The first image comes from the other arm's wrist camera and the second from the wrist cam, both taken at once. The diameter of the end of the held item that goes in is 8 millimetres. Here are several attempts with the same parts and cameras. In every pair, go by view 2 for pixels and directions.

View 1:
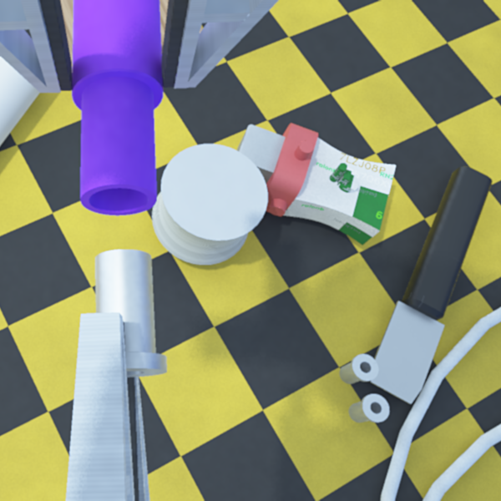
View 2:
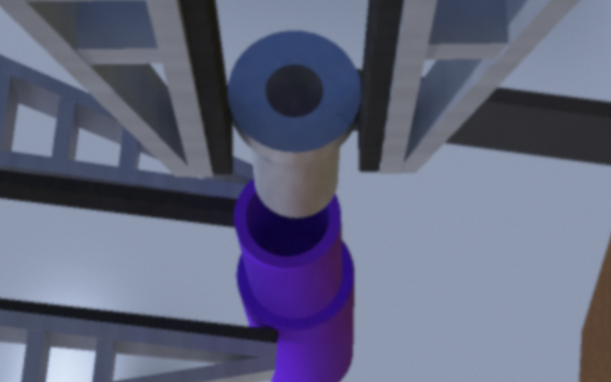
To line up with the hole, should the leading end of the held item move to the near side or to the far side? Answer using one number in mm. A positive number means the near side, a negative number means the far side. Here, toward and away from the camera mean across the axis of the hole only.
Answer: 0.3

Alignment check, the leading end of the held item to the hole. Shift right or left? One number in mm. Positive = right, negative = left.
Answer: -1.3

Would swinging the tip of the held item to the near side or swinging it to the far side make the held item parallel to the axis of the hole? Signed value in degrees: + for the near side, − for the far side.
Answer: -1
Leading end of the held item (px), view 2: (296, 178)
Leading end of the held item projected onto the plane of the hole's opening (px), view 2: (300, 212)

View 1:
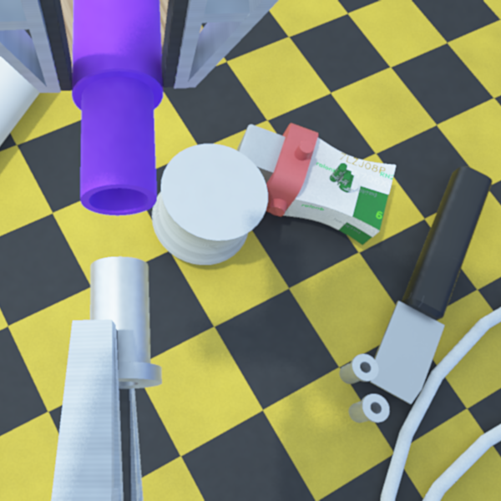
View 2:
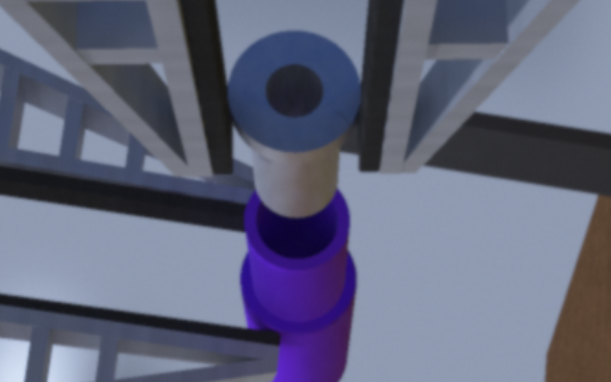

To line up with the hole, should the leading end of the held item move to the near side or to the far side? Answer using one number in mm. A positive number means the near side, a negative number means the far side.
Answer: 0.0

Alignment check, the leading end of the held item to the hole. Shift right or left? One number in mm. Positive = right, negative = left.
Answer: 0.0

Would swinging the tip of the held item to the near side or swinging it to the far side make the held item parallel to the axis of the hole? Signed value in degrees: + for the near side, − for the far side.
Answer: 0
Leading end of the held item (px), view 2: (296, 178)
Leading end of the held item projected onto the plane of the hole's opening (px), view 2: (297, 219)

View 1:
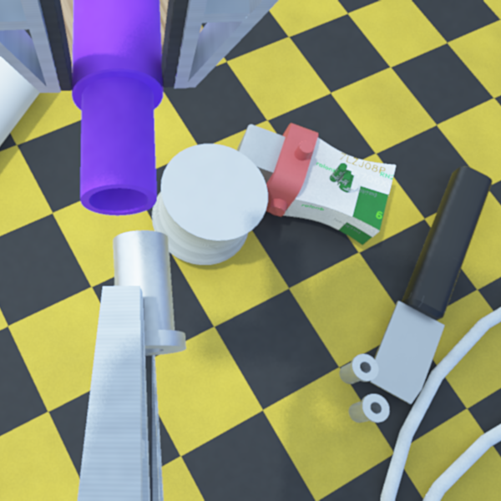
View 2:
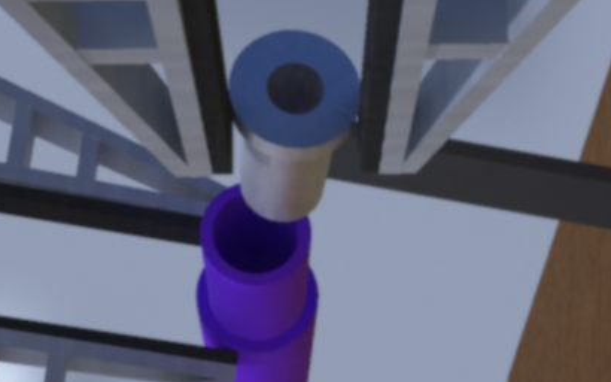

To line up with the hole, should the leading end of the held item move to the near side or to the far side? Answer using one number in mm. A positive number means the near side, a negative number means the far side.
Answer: 2.8

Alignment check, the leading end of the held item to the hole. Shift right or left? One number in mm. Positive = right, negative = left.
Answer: -2.5

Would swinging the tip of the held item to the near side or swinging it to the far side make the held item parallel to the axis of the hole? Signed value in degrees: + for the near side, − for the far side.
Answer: -2
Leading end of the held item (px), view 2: (282, 183)
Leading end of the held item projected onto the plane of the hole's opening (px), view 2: (281, 206)

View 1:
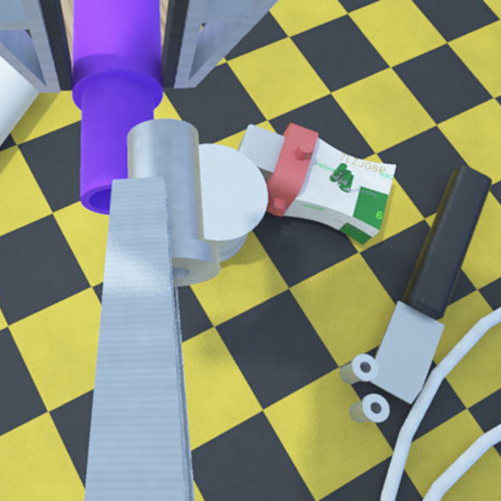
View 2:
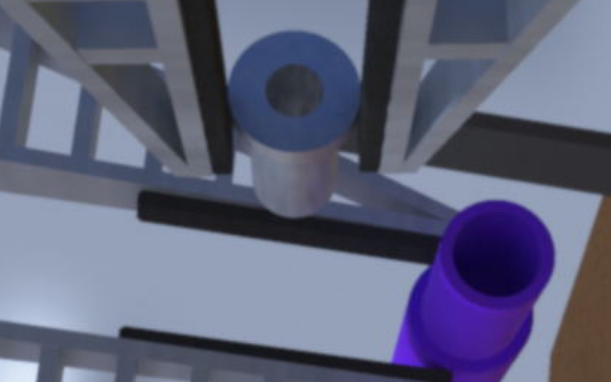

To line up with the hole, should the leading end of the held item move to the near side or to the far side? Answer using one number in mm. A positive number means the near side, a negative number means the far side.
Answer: 3.2

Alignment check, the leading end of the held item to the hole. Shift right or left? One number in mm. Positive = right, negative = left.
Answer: 20.4

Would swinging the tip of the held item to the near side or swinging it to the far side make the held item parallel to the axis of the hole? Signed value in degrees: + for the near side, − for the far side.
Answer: 0
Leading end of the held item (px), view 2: (294, 178)
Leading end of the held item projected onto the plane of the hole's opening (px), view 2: (294, 183)
